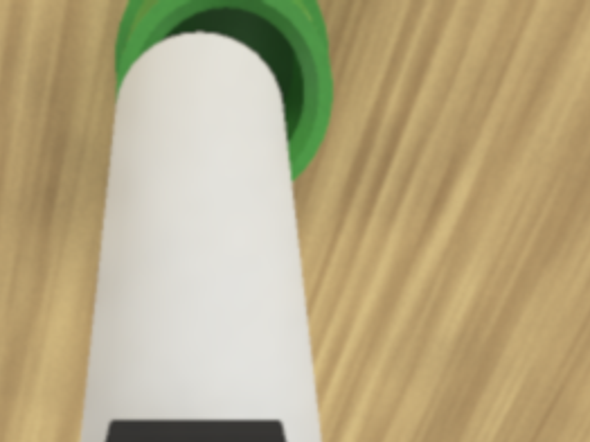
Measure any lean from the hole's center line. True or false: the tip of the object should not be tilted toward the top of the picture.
True

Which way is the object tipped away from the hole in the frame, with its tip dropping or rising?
rising

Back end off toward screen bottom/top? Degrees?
Toward screen bottom, 13.5°

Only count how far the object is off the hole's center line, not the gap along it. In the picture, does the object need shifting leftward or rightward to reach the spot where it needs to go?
It needs shifting rightward.
